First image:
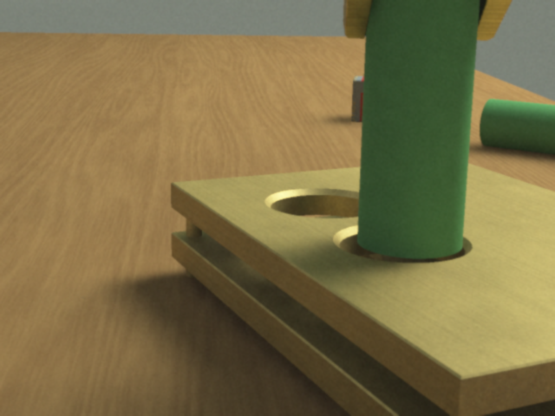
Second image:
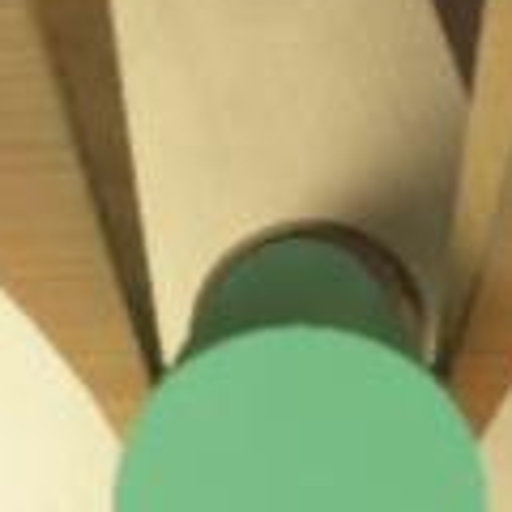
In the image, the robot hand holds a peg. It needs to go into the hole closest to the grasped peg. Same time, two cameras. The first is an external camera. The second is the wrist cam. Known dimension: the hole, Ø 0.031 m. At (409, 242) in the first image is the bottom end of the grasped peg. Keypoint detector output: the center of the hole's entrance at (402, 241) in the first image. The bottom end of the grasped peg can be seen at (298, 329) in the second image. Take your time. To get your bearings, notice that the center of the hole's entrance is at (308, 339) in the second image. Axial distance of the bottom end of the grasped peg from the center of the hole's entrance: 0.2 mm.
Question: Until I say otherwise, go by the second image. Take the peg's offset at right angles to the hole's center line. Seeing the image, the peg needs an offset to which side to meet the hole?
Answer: The right
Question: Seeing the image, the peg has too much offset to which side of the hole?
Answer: The left
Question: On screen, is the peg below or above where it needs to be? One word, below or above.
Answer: above
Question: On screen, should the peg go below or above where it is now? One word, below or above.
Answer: below
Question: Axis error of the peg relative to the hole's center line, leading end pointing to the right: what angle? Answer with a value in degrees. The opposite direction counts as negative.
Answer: 0
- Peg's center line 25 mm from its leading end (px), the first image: (415, 142)
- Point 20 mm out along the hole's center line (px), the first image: (406, 162)
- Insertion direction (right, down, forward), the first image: [-0.02, 0.97, 0.25]
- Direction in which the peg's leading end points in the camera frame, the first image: [-0.02, 0.97, 0.25]
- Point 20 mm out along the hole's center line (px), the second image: (310, 362)
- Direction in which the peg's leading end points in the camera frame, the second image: [0.00, -0.31, 0.95]
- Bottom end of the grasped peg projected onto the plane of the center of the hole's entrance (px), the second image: (298, 329)
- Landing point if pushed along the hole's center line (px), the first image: (409, 243)
